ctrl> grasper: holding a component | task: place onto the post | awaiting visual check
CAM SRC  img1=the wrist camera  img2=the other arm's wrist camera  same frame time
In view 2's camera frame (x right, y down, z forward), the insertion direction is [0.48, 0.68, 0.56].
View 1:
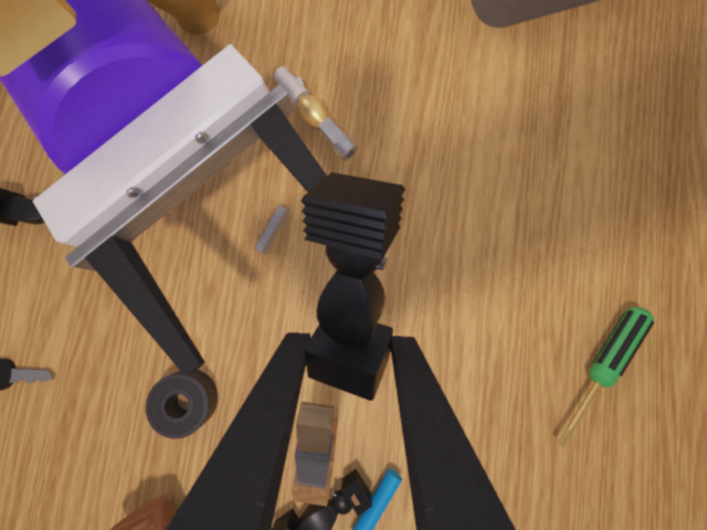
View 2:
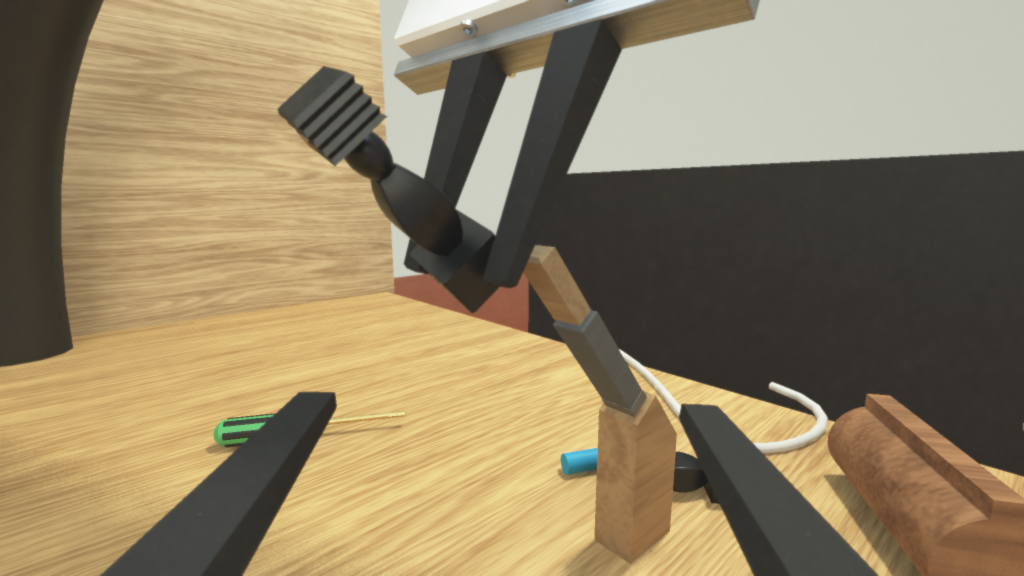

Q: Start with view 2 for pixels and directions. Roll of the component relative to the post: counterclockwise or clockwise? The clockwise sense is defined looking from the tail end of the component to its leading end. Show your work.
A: Across its leading end, its midline runs from x=454, y=298 to x=499, y=251
Matched to the post, that would run from x=459, y=300 to x=494, y=249
So it's rolled about 16° clockwise
Answer: clockwise

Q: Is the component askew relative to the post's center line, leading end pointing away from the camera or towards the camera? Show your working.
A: If it were straight, the component would be seen about 60° from end-on
It's seen about 53° from end-on
Its tail end leans 60 - 53 = 7° towards the camera, so its leading end points away from the camera
Answer: away

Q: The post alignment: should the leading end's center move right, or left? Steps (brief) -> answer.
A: Leading end at x=477, y=274, post at x=532, y=250
Gap along the axis ≈ 3.5 mm
Pushed straight on, it lands at x=484, y=283
Its miss has a component of 59.0 px left
Scale that way ≈ 3.78 px/mm
Offset = 59.0 / 3.78 = 15.6 mm
Answer: right

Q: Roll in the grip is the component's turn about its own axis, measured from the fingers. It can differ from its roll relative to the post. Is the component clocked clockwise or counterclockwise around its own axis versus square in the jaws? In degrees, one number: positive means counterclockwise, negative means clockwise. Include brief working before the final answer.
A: Across its leading end, its midline runs from x=454, y=298 to x=499, y=251
Square in the fingers, that would run from x=461, y=301 to x=492, y=249
So it's rolled about 20° clockwise
Answer: -20
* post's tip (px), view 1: x=316, y=413
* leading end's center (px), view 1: x=349, y=366
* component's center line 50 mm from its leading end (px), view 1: x=354, y=220
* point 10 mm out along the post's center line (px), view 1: x=316, y=398
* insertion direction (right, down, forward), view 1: [-0.10, 0.70, 0.71]
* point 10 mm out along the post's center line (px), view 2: x=514, y=221
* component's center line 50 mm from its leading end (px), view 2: x=336, y=120
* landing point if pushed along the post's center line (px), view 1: x=348, y=371

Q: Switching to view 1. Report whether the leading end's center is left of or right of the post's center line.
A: right

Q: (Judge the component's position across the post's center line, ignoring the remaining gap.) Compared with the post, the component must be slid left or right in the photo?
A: Left
